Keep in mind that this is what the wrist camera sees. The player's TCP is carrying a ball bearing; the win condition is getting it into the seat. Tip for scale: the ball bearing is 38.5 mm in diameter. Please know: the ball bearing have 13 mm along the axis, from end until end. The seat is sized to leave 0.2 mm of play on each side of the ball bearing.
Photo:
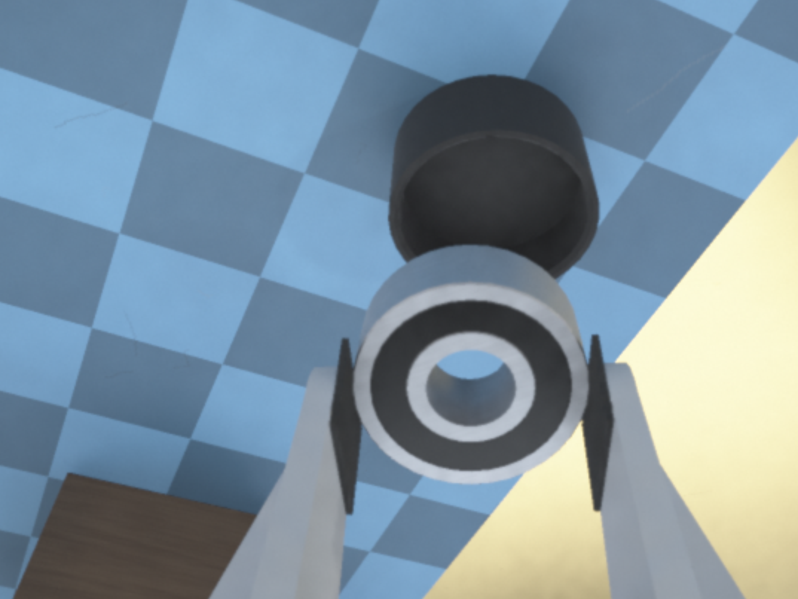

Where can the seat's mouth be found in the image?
(493, 219)
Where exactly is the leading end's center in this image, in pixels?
(470, 343)
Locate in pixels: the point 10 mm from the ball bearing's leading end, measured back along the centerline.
(470, 377)
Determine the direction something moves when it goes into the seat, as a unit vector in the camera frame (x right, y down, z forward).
[-0.02, -0.56, 0.83]
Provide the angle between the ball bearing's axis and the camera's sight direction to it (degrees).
33
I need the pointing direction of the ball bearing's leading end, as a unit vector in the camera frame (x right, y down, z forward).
[0.00, -0.33, 0.94]
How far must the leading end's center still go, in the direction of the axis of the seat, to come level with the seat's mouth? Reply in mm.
30 mm
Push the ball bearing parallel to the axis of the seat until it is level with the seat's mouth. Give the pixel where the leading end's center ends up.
(466, 235)
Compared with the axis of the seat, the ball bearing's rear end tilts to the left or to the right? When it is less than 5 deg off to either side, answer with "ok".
ok
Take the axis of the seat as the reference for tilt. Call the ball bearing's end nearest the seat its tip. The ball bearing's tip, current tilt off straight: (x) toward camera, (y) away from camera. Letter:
y
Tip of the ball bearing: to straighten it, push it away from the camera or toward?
Toward
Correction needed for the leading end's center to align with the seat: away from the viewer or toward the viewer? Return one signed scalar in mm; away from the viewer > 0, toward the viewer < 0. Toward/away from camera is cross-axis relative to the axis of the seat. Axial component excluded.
-4
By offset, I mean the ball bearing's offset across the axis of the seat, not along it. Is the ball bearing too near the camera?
No
